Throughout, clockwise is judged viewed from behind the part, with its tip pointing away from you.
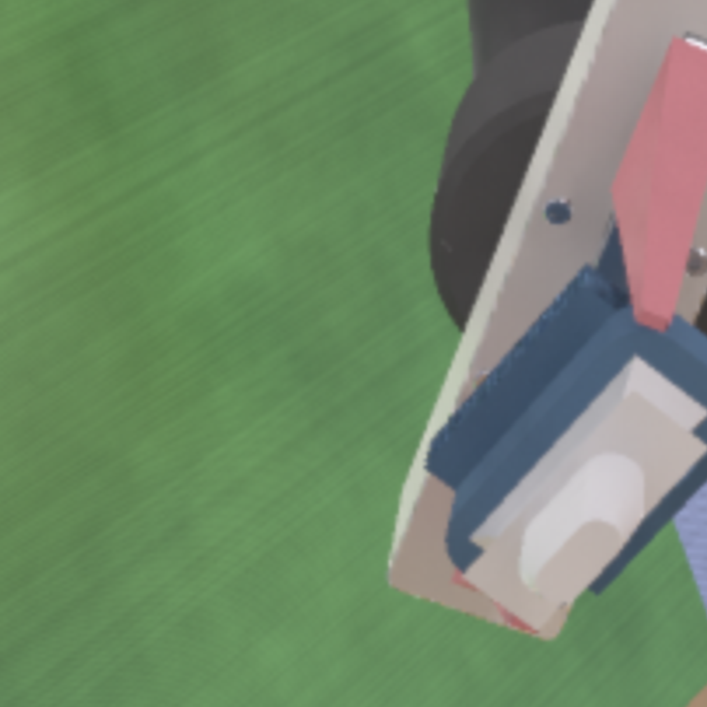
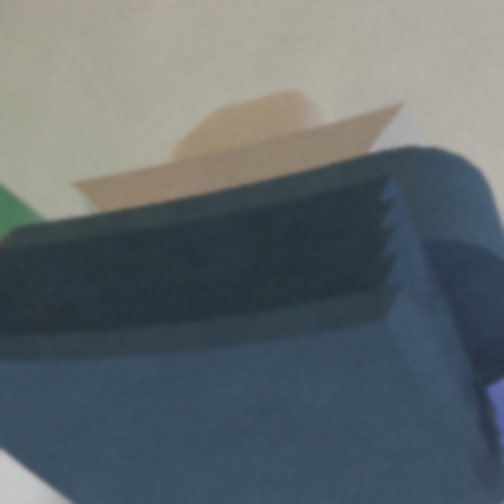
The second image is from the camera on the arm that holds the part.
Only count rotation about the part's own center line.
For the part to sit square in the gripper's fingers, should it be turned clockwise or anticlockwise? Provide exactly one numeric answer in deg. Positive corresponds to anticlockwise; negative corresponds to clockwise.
-18
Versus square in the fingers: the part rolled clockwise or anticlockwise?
Anticlockwise
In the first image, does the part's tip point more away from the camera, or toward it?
Toward
